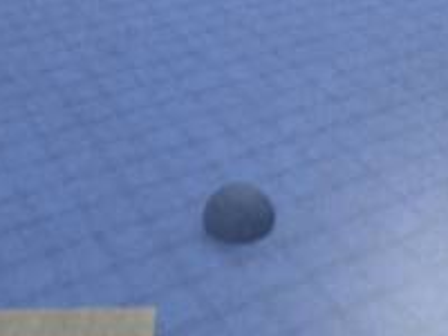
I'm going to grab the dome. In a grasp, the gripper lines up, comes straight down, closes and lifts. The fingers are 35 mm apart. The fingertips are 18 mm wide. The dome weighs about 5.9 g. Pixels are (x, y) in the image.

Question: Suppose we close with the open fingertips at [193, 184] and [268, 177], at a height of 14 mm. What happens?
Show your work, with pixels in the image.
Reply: Way in: clear.
The fingers overlap it by 3 mm from their tips.
They meet a corner or a slope.
That's too steep for friction to hold.
Answer: It slips out of the fingers as they lift.
